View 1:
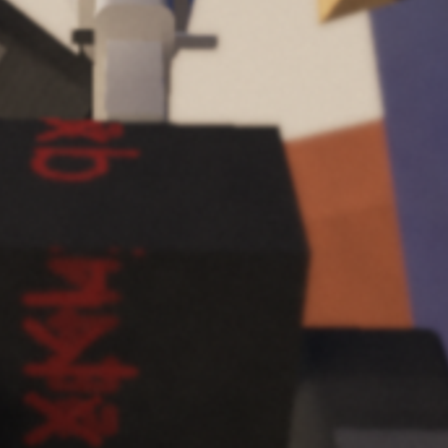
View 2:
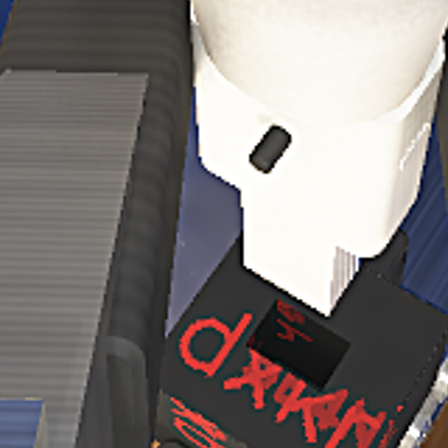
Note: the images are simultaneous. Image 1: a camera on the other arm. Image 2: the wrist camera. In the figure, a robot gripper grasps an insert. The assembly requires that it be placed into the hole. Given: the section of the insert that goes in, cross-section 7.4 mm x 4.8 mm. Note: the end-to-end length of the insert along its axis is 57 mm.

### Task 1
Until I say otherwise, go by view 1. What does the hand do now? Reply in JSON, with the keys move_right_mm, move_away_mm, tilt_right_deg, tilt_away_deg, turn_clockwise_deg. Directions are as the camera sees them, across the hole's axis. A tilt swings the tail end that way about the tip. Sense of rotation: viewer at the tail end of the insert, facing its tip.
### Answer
{"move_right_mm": 0.0, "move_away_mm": 0.0, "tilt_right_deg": 0, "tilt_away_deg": 0, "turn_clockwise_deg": 0}
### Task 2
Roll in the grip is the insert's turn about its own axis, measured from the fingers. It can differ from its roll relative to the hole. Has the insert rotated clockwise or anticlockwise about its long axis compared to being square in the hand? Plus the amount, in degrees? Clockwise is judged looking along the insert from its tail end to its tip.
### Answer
Clockwise, 31°
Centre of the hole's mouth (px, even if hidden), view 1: [134, 254]
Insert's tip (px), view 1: [133, 153]
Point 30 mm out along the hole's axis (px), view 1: [131, 86]
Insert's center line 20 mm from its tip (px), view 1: [133, 60]
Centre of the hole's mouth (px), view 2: [298, 344]
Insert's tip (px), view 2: [302, 266]
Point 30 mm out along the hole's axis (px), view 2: [306, 183]
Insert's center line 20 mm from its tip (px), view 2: [310, 137]
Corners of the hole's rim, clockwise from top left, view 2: [276, 297], [352, 343], [320, 392], [244, 345]
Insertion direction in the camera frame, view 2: [-0.01, 0.57, 0.82]
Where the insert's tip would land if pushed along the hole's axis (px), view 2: [298, 344]
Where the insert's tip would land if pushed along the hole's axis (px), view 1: [134, 255]
